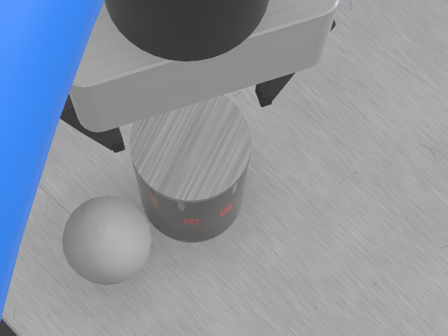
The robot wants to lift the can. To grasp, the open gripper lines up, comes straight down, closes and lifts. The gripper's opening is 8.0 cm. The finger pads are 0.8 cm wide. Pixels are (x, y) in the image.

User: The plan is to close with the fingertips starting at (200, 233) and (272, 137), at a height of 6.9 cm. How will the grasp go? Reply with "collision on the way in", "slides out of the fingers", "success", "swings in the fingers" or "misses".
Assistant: slides out of the fingers
